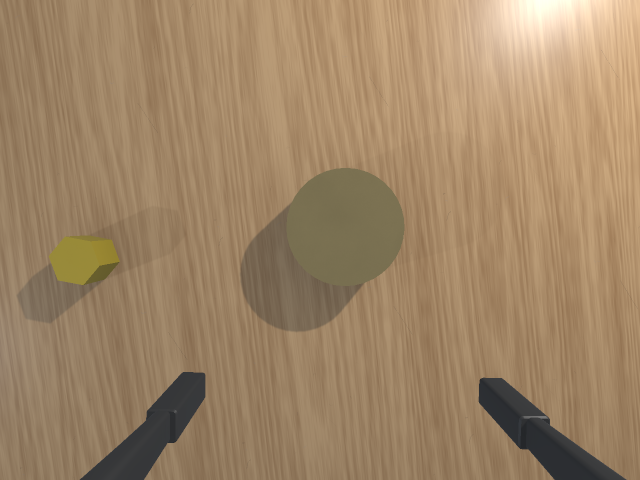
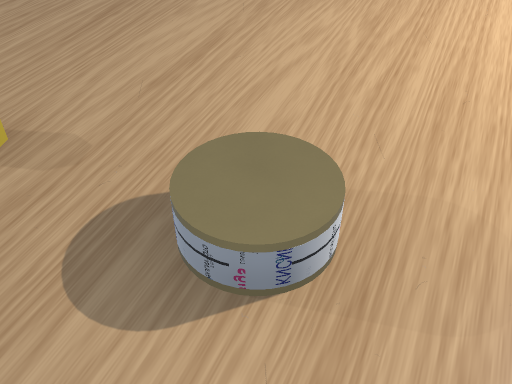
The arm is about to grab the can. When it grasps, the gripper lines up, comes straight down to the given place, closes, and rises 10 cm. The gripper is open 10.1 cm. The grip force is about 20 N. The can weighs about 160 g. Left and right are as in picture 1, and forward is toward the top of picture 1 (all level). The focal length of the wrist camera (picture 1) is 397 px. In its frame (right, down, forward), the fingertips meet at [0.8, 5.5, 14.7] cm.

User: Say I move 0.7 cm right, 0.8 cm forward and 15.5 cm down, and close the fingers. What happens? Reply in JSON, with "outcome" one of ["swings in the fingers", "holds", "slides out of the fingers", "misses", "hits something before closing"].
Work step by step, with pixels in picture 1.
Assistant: Open fingertips: [273, 292] and [406, 294]
Their height above the table: 2.1 cm
Way in: clear.
Between the pads: nothing. They close 0.4 cm to the side of it.
Answer: {"outcome": "misses"}

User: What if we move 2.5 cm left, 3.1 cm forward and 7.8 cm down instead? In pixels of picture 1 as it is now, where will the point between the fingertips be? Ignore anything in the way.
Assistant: [289, 276]

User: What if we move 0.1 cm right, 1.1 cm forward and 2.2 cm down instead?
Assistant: [341, 341]

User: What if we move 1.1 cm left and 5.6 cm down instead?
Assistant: [314, 342]

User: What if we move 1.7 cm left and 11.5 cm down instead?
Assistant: [305, 315]
